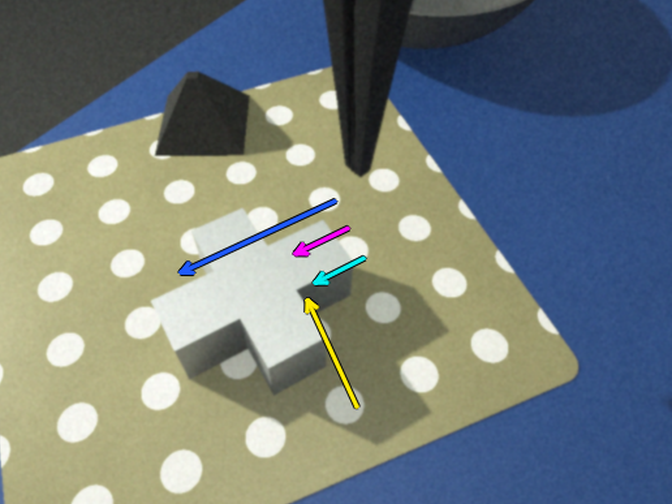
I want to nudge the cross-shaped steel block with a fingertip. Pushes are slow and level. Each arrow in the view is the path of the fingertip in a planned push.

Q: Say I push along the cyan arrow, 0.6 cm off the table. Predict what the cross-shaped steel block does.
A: It slides along with almost no turn.
